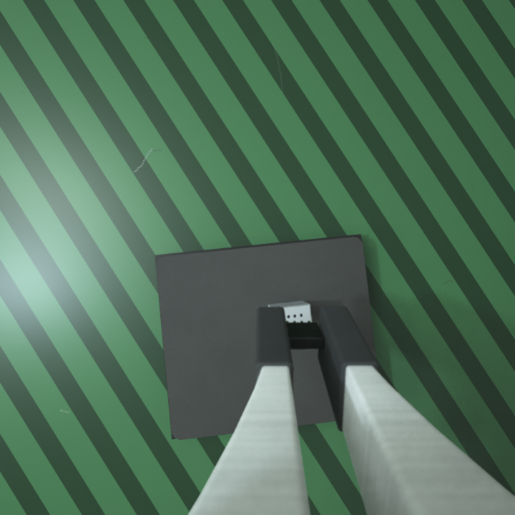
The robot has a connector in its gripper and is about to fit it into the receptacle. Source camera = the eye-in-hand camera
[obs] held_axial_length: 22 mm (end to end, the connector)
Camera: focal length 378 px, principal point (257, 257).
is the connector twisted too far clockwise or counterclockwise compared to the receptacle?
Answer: clockwise

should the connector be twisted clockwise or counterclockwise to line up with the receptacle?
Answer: counterclockwise

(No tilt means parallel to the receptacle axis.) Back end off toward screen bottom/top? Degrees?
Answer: Toward screen bottom, 9.7°

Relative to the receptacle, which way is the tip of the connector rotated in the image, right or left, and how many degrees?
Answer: Right, 2.1 degrees

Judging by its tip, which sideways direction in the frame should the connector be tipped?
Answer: Left
